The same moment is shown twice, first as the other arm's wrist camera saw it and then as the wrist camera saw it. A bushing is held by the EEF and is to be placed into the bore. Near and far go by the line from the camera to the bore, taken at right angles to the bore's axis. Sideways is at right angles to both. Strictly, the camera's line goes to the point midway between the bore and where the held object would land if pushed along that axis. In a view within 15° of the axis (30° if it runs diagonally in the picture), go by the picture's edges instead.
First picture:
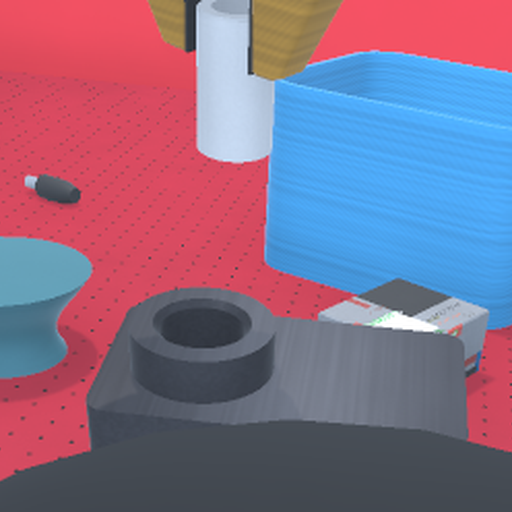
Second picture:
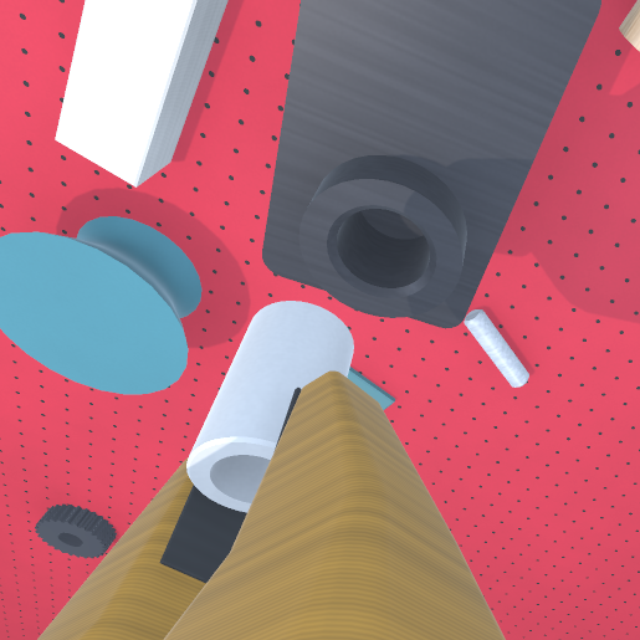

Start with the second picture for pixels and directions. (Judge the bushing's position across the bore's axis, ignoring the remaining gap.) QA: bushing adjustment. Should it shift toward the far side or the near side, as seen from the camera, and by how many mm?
Far side, 5.5 mm
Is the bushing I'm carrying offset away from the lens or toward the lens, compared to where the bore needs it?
It's offset toward the lens.
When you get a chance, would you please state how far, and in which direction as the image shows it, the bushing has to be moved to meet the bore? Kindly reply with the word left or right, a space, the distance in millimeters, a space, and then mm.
right 7.9 mm
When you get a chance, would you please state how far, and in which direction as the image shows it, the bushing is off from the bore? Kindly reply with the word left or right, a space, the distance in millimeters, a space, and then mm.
left 7.9 mm
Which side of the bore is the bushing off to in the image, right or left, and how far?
Left, 7.9 mm
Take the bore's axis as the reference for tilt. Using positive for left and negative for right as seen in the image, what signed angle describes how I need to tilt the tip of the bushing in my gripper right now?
-2°
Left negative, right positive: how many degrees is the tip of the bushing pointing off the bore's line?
-2°
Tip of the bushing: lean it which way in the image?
Right
